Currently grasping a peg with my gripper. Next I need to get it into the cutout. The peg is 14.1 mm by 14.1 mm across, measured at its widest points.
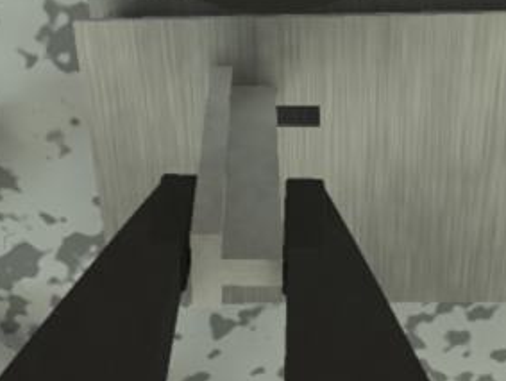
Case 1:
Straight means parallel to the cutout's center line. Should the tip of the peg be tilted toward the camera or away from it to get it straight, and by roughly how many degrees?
Toward the camera, 2°
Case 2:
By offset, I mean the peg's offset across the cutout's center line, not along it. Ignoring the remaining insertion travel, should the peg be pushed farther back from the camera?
Yes.
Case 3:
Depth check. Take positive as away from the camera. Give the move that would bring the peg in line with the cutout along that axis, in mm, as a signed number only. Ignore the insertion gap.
+4
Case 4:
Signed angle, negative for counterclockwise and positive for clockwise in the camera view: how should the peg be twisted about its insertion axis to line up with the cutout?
-3°
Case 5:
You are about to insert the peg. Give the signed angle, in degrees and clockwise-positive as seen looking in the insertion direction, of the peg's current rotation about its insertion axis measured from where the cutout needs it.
+3°
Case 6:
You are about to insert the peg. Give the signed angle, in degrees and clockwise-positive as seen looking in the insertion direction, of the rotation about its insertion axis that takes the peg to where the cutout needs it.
-3°
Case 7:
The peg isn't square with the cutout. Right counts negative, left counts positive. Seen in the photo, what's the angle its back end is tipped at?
-3°
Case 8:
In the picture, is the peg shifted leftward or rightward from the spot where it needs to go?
It's shifted leftward.
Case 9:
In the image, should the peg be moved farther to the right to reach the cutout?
Yes
